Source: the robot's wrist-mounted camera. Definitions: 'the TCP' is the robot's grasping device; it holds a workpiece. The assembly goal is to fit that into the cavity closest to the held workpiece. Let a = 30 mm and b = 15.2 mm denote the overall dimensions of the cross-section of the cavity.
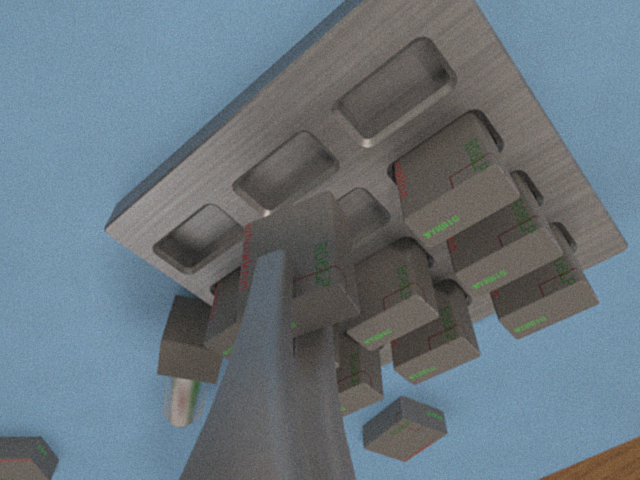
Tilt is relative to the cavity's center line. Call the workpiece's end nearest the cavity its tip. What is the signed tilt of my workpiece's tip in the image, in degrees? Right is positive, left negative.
-3°
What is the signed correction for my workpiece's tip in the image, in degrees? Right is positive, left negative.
3°
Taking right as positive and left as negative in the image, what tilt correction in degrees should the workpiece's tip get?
3°
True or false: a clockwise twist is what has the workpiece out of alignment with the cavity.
True
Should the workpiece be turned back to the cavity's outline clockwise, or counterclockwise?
counterclockwise
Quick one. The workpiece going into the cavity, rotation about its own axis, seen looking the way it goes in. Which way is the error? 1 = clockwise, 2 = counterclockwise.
1
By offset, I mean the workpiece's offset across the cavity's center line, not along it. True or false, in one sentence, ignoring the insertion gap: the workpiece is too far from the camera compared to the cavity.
True, it is too far from the camera.
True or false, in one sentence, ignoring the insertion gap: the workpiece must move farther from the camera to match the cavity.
False, it must not move farther from the camera.
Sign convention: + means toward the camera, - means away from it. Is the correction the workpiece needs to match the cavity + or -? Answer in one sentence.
The correction is +.
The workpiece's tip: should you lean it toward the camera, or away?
away
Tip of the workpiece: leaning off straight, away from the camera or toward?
Toward
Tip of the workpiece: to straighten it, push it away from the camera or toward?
Away
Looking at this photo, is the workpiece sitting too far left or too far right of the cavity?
It's sitting too far right.
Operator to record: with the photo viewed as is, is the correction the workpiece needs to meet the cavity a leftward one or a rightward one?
Leftward
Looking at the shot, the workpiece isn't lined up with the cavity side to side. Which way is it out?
Right
